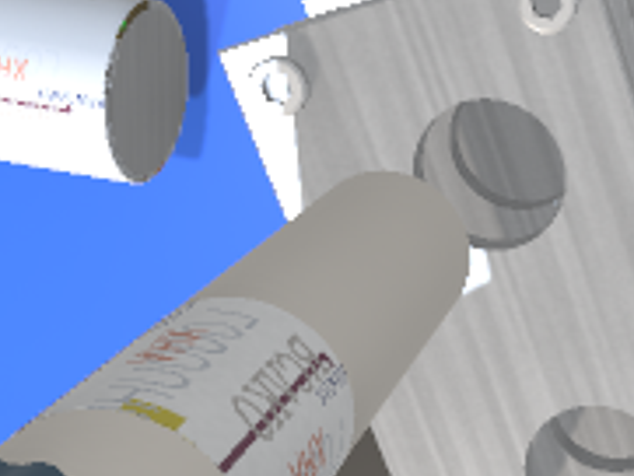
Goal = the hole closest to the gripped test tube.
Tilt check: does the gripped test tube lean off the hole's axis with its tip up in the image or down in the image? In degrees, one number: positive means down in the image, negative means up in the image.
0
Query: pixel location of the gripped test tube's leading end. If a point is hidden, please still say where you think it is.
[391, 249]
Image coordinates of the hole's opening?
[489, 176]
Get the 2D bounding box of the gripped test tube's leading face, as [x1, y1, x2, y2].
[318, 176, 464, 319]
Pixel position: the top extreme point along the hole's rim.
[485, 98]
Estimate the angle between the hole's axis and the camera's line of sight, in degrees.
16 degrees
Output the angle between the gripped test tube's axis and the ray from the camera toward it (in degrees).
20 degrees
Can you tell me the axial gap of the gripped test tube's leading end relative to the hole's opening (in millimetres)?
32.7 mm
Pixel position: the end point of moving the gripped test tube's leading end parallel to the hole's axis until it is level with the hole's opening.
[459, 175]
